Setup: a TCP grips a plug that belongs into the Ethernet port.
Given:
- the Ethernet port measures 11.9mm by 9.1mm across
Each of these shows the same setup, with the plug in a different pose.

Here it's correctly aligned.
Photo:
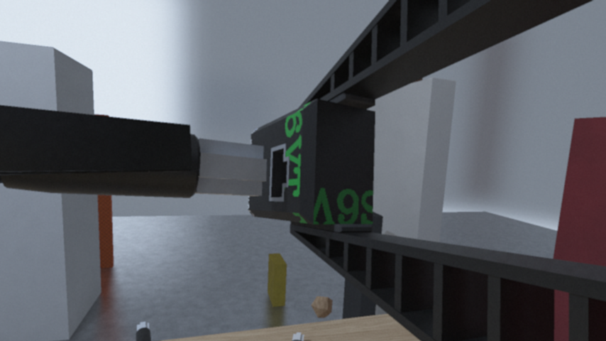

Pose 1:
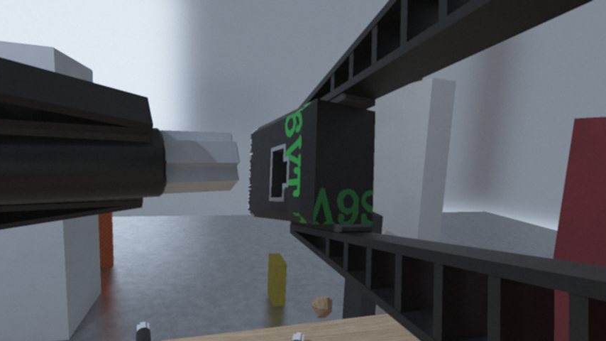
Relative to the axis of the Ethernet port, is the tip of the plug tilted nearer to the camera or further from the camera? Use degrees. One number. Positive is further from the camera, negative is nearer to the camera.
+2
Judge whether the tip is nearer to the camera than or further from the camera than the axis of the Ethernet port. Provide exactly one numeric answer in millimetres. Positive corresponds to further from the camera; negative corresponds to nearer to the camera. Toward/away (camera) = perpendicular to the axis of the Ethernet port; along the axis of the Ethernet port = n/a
0
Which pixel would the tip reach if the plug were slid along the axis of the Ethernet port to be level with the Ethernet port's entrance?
(277, 166)

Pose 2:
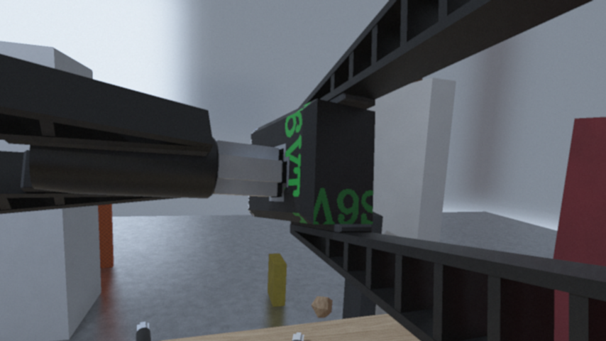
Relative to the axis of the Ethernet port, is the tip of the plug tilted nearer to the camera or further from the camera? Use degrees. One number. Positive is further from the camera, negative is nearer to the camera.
0
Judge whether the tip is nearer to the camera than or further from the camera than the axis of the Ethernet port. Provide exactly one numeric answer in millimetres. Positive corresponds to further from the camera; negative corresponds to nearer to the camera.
0
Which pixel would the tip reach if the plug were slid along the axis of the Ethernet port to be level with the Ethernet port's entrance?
(277, 173)

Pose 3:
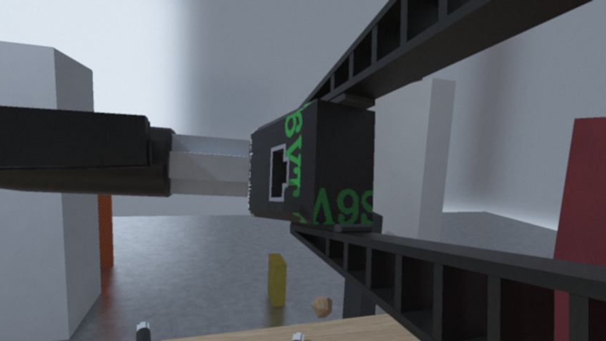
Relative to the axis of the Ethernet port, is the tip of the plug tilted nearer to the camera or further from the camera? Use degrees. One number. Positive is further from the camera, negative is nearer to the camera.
-16
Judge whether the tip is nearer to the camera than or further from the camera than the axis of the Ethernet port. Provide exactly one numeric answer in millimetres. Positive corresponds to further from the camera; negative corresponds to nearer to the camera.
-8
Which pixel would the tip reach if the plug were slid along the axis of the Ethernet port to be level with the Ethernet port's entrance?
(291, 171)

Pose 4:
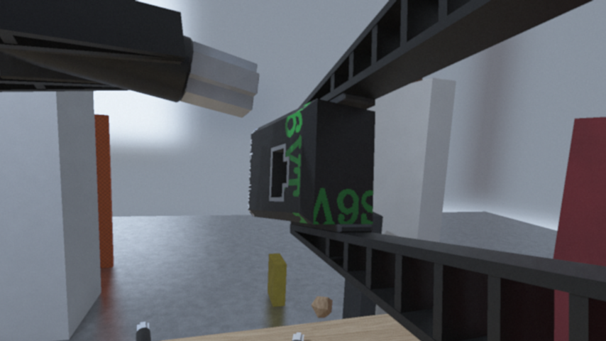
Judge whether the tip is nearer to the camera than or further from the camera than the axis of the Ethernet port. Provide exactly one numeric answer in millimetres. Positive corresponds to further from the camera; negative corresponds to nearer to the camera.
+5
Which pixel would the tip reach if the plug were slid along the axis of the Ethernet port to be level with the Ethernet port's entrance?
(278, 97)

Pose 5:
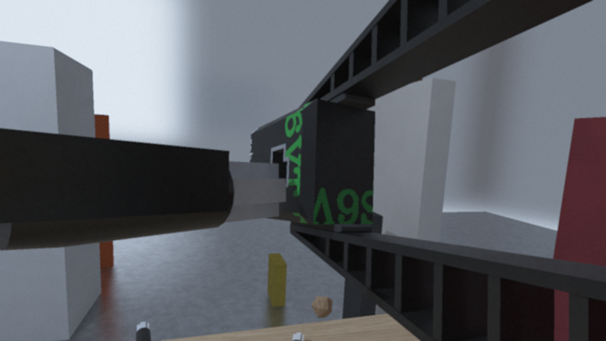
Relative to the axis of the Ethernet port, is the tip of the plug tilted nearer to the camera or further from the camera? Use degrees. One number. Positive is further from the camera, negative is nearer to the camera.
+21
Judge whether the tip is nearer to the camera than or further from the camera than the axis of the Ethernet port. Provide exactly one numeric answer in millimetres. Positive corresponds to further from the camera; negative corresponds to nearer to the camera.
-6
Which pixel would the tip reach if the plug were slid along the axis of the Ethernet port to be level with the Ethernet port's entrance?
(286, 190)

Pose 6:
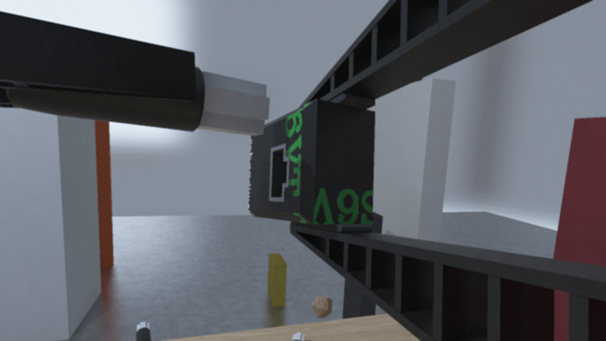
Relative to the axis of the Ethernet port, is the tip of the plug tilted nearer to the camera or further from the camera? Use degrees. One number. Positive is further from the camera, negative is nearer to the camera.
+2
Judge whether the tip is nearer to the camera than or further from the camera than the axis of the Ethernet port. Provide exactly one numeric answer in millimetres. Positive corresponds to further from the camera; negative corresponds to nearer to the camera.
+3
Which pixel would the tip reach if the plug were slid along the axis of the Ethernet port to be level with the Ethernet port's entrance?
(278, 114)

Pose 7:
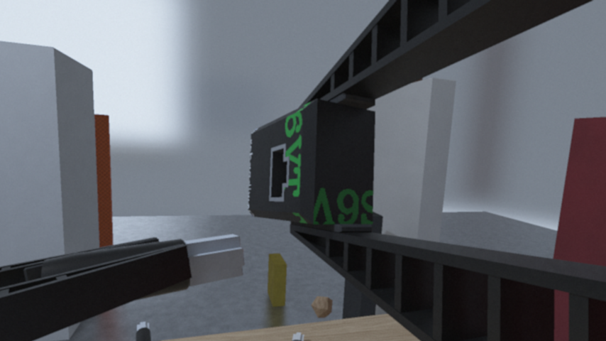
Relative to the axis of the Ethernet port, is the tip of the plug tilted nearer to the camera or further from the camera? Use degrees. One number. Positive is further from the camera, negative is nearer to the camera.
-1
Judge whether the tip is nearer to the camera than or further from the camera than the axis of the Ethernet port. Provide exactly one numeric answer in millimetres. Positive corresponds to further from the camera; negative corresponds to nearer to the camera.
+24
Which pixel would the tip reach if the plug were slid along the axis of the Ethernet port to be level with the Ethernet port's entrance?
(243, 253)
